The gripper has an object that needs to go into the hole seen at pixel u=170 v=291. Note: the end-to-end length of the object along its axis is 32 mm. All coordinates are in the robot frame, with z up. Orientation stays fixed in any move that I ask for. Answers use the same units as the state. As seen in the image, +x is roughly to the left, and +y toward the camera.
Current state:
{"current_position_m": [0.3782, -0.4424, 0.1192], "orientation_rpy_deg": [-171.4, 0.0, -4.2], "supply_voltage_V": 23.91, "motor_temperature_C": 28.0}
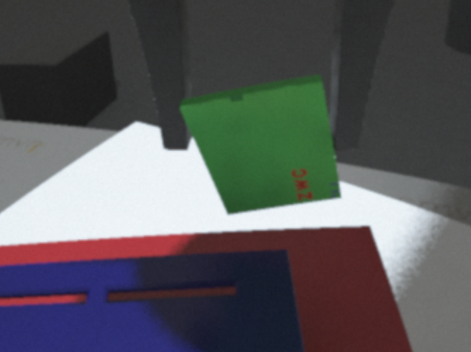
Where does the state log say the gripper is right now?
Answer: [0.3782, -0.4424, 0.1192]
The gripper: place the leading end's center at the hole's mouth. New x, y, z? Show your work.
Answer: Now at [0.3782, -0.4424, 0.1192]
Move by [0.0238, 0.0152, -0.0091]
x: 0.3782 + 0.0238 = 0.4020
y: -0.4424 + 0.0152 = -0.4272
z: 0.1192 - 0.0091 = 0.1101
Answer: [0.4020, -0.4272, 0.1101]
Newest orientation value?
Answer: [-171.4, 0.0, -4.2]
